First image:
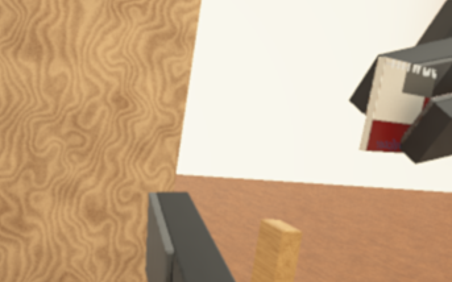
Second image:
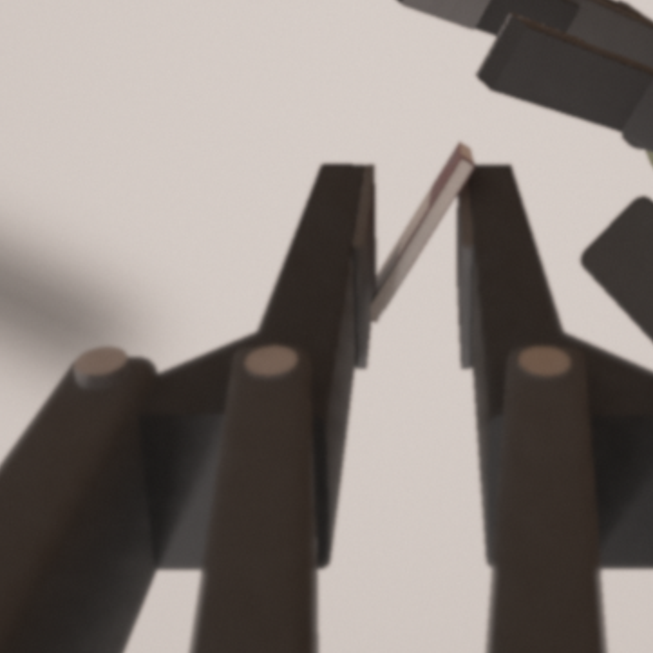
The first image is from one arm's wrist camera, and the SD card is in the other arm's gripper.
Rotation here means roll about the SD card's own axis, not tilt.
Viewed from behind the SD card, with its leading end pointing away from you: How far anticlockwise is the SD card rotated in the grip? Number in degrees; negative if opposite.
-32

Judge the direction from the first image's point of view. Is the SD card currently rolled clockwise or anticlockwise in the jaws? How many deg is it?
32 degrees anticlockwise

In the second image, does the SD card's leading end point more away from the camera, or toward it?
Away
